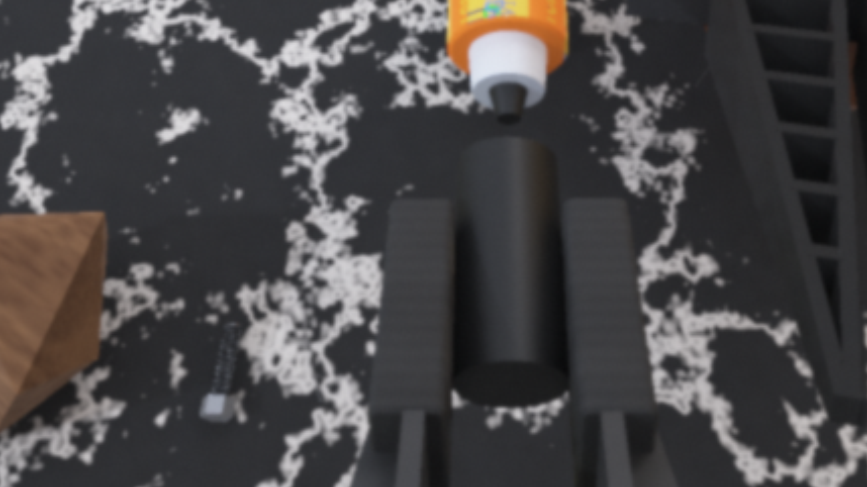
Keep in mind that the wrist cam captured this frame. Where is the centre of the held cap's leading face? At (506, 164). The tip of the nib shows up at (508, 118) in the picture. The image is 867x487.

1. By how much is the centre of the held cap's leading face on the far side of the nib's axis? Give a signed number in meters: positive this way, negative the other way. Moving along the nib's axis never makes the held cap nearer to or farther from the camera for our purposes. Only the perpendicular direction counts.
+0.0045
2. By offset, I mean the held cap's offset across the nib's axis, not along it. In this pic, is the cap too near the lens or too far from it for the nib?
Too far
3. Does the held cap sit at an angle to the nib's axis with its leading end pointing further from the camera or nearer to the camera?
further
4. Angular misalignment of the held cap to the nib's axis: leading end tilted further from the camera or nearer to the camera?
further
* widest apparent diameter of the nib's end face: 24 px
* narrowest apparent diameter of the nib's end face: 12 px
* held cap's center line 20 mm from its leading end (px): (509, 283)
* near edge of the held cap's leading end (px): (506, 135)
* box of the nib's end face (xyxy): [496, 112, 520, 124]
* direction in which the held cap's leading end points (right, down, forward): [0.00, -0.73, 0.68]
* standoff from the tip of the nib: 0.0055 m
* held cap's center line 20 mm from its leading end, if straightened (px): (508, 288)
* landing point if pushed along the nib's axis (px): (506, 133)
